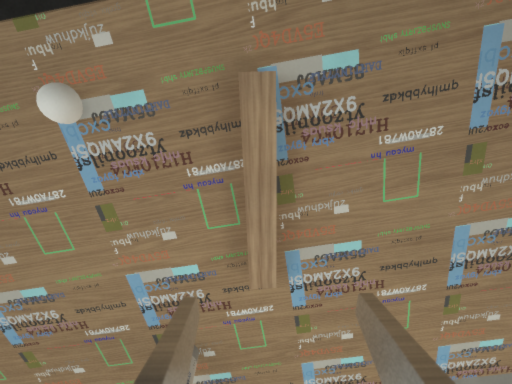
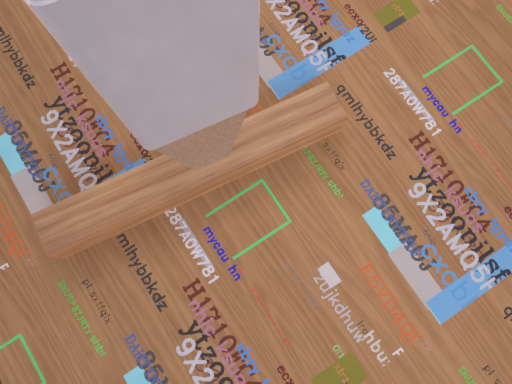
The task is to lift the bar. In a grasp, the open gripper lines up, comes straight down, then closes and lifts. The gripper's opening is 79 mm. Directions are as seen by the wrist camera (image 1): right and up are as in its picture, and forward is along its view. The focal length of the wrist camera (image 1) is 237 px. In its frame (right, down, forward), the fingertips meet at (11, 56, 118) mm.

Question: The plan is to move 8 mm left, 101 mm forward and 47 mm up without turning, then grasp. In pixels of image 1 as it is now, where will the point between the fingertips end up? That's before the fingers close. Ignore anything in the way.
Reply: (259, 201)

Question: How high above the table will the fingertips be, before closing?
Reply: 34 mm

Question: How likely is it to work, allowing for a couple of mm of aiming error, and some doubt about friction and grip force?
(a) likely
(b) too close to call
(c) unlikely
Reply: c

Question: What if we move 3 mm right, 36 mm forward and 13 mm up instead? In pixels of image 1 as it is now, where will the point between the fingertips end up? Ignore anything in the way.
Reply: (277, 258)

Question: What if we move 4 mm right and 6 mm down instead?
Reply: (285, 315)

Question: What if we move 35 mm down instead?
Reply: (276, 374)
